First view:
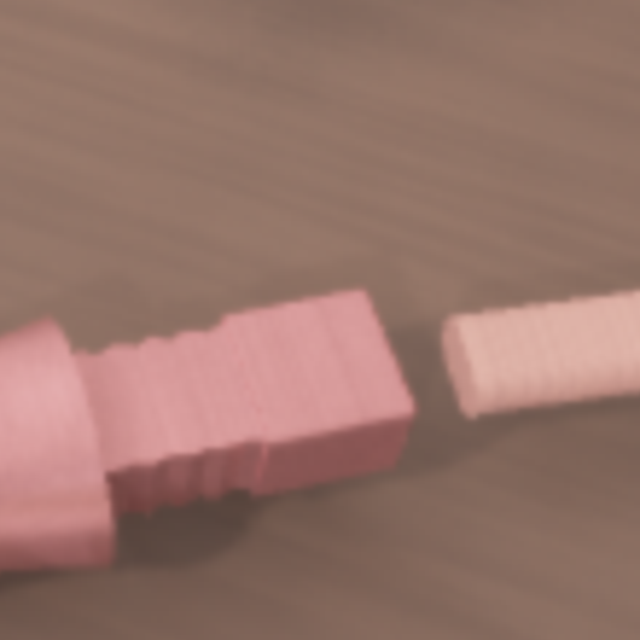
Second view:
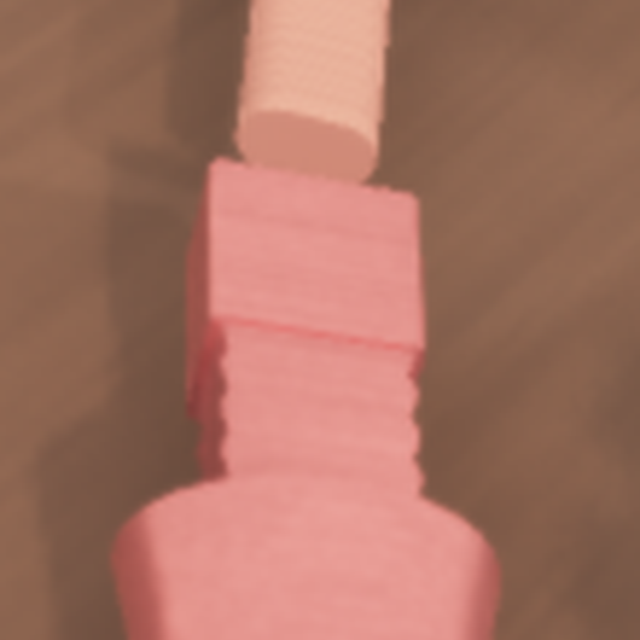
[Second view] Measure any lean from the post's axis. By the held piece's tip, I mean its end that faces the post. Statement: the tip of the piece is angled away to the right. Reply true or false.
false
